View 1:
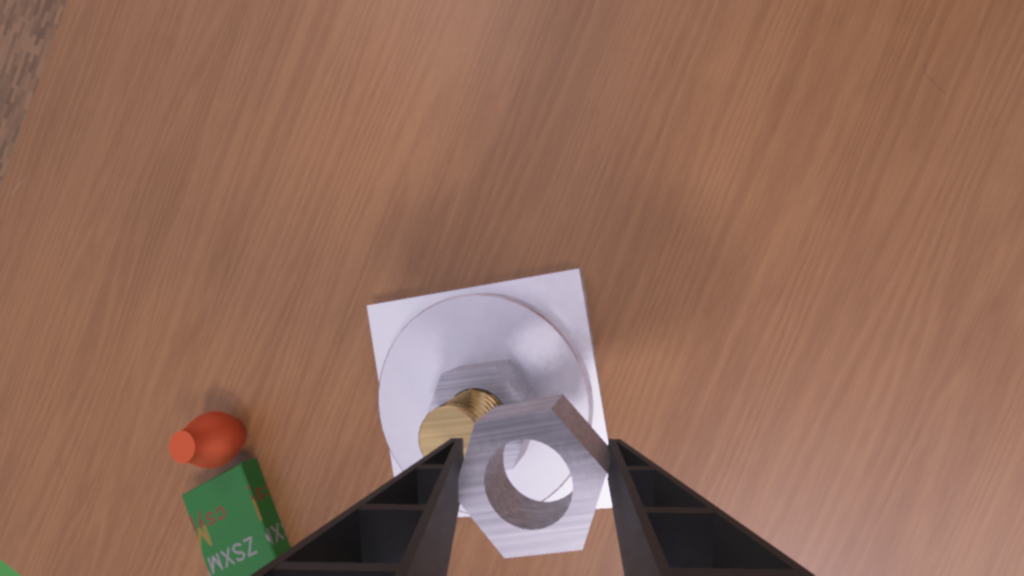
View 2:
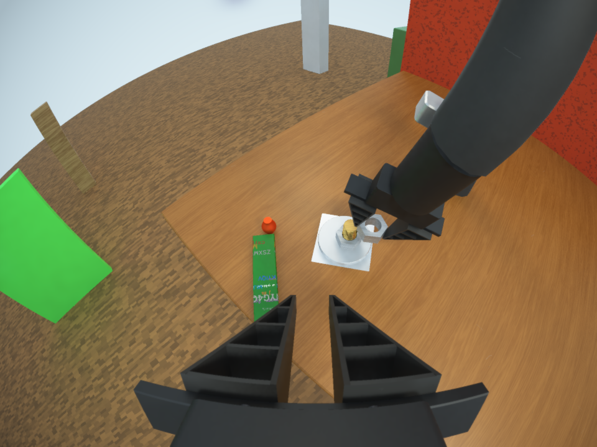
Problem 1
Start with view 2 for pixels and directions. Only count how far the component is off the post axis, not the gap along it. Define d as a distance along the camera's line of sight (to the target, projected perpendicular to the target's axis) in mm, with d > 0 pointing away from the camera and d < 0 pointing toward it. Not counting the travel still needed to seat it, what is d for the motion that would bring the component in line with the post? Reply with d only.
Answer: 4

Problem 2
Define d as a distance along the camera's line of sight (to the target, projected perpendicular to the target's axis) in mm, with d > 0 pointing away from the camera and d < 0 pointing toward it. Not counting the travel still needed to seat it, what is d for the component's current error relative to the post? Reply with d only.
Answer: -4

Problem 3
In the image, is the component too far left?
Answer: No

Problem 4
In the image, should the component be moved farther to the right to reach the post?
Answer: No

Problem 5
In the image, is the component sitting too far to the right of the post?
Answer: Yes
